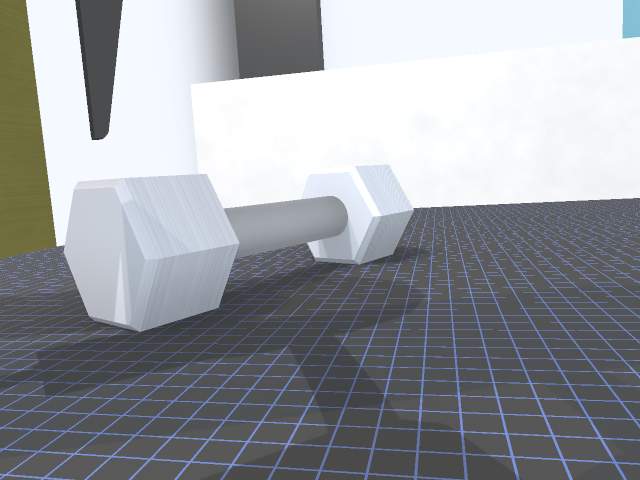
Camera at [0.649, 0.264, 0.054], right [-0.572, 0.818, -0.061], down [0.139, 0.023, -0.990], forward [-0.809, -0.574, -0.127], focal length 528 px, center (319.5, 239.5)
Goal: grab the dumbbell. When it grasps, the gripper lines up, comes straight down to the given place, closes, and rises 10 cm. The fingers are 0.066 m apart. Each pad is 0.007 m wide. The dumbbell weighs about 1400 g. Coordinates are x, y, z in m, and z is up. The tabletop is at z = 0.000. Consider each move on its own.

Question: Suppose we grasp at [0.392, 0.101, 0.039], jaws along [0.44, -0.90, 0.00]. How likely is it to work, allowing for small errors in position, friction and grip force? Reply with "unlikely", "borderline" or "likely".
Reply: unlikely

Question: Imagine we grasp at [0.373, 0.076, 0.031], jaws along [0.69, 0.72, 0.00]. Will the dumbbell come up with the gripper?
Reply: No.
